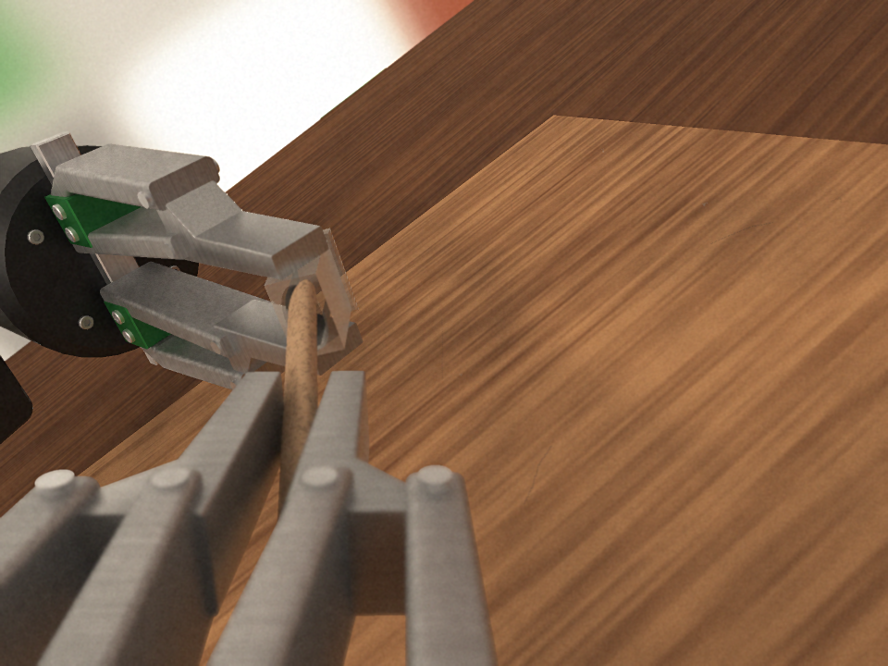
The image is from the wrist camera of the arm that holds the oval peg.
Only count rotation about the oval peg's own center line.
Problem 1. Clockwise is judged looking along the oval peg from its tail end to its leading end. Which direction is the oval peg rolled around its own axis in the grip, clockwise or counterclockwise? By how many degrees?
Clockwise, 15 degrees
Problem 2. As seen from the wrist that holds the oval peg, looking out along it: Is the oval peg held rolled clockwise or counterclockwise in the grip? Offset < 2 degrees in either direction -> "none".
Clockwise
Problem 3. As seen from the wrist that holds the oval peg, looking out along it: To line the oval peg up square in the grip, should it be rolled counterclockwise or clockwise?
Counterclockwise
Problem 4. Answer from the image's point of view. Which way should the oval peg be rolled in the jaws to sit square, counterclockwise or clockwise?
Counterclockwise
